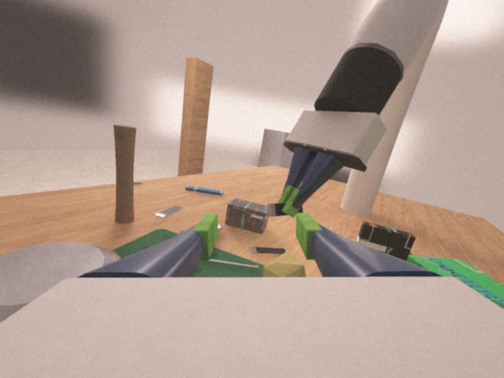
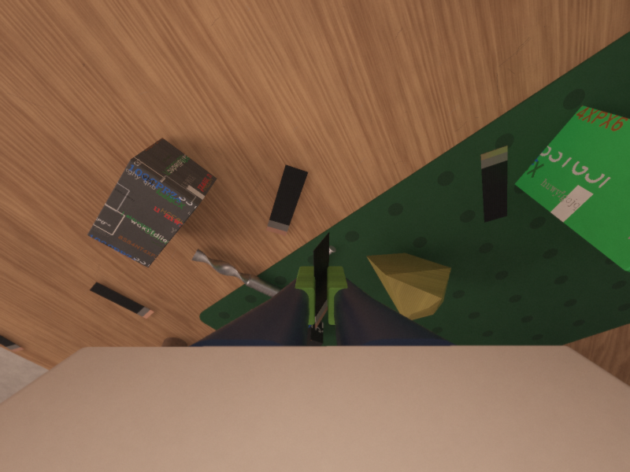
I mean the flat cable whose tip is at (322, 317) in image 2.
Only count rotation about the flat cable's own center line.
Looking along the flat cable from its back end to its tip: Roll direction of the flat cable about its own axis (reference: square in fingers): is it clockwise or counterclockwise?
Clockwise
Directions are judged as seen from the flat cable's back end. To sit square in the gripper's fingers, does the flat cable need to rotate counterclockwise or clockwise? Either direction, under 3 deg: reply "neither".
Counterclockwise
